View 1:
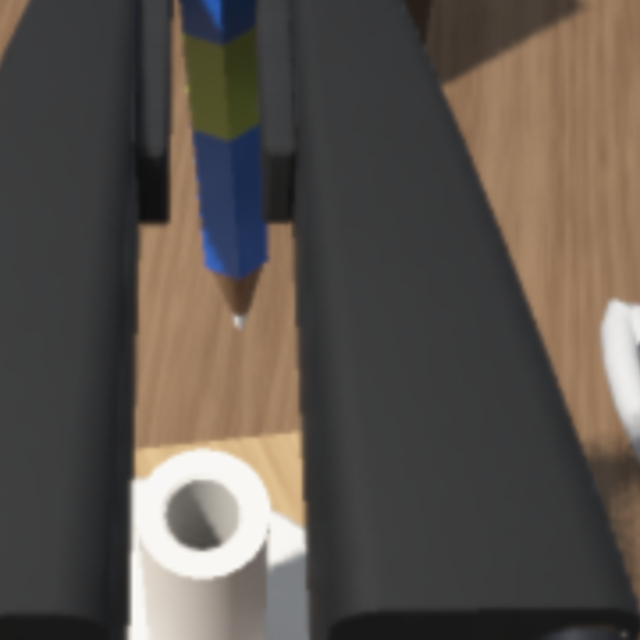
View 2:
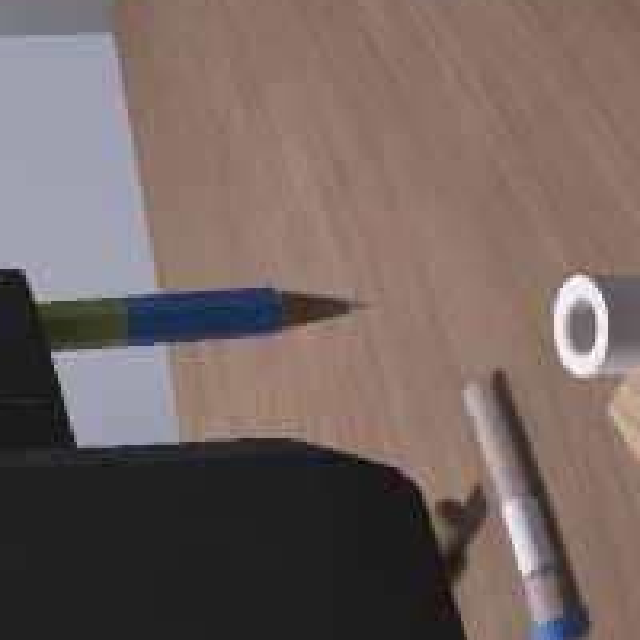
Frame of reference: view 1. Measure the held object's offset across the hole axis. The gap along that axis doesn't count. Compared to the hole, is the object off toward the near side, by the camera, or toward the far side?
Toward the far side, 1.9 mm.
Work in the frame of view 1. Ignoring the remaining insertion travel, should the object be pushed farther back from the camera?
No.
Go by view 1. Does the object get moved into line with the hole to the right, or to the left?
left
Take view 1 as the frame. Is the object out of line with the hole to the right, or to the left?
right
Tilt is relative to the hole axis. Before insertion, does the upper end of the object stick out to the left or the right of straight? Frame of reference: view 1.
left
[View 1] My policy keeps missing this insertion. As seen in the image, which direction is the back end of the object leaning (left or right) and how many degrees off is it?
Left, 3 degrees
